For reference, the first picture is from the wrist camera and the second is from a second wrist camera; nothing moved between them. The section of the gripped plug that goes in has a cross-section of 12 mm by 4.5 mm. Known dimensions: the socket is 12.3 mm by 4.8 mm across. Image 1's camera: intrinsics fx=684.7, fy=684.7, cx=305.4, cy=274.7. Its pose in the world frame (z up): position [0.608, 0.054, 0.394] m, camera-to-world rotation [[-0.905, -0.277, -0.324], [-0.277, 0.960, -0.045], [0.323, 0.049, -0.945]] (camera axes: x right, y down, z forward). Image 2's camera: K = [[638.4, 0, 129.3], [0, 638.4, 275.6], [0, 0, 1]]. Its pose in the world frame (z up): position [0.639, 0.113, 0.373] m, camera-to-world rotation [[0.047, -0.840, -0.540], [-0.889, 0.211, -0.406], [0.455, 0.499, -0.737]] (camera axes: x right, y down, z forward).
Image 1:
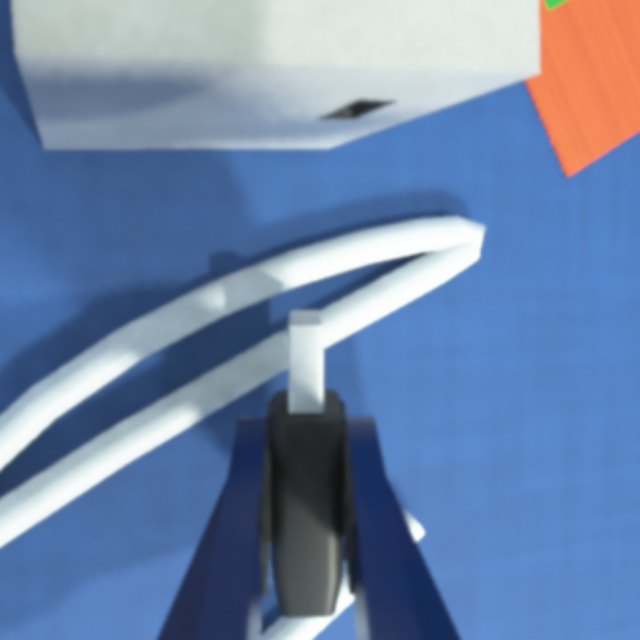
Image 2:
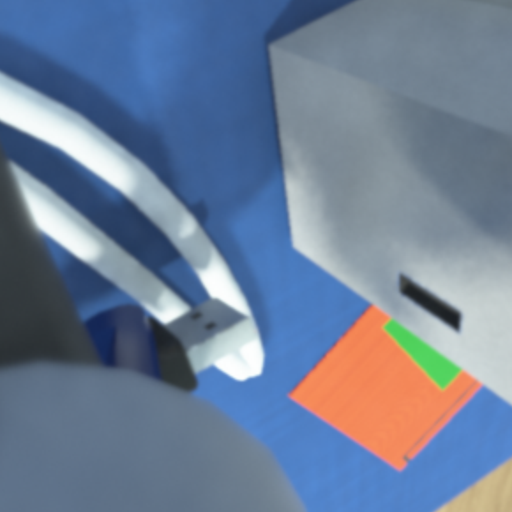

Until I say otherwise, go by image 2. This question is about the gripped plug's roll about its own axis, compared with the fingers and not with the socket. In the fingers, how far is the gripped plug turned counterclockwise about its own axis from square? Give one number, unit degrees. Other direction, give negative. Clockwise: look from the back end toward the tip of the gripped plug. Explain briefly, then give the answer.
Across its tip, its midline runs from [232, 305] to [240, 327]
Square in the fingers, that would run from [232, 305] to [240, 327]
So it's rolled about 0°
Final answer: 0
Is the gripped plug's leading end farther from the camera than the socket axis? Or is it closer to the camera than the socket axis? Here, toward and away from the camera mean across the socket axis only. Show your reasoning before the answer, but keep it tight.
Image 2: tip at [236, 316], socket at [428, 301]
Image 1: tip at [305, 316], socket at [356, 109]
Let g be the gap along the axis, d the offset away from image 2's camera, and s the offset downward in image 2
s ≈ -14.2 mm
In image 2 it looks 25.3 mm out along the axis: 0.85 g + 0.52 d + 0.04 s = 25.3
In image 1 it looks -8.0 mm across the axis (right is positive): 0.5 d + 0.87 s = -8.0
Solving: g = 25.1 mm, d = 8.7 mm
Final answer: farther
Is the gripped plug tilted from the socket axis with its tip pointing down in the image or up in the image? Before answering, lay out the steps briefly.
Tip at [236, 316]
10 mm back along its center line: [185, 344]
If it were straight, that would be at [186, 346]
The difference has a component of 2.9 px up in the image
At about 6.12 px/mm, that's 2.9 / 6.12 = 0.5 mm
Its back end leans asin(0.5 / 10) = 3° that way, so its tip points down in the image
Final answer: down
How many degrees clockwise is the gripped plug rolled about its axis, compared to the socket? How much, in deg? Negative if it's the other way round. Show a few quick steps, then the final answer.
Across its tip, its midline runs from [232, 305] to [240, 327]
Matched to the socket, that would run from [234, 307] to [238, 325]
So it's rolled about 19° counterclockwise
Final answer: -19
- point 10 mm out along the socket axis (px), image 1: [359, 198]
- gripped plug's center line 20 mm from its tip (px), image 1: [306, 457]
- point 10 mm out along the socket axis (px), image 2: [379, 333]
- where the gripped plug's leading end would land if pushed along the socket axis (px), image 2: [353, 245]
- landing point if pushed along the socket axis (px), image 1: [297, 131]
